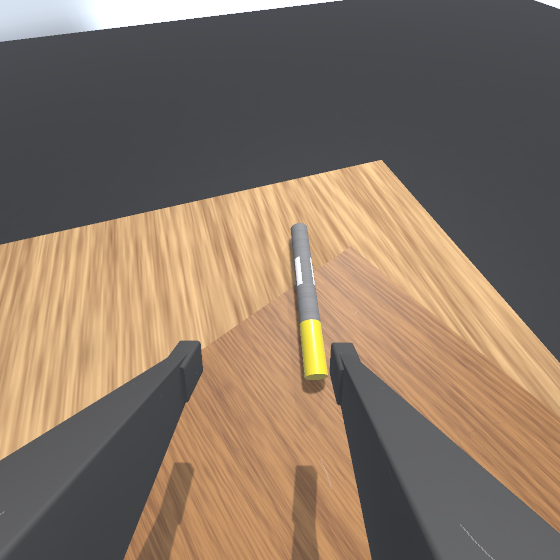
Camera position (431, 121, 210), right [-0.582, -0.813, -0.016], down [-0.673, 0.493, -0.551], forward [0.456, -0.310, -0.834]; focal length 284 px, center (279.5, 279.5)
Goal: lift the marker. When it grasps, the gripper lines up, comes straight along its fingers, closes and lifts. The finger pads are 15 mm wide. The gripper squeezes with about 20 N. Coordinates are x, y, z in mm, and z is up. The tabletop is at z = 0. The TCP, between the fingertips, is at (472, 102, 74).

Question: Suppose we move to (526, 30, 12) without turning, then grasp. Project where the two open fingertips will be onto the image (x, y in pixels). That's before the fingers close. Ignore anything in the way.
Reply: (267, 280) and (342, 280)

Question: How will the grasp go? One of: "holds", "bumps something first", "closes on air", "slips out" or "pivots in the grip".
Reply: holds

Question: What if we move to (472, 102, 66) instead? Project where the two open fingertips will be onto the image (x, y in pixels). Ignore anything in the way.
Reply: (206, 362) and (327, 364)

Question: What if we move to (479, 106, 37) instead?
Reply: (206, 371) and (309, 373)
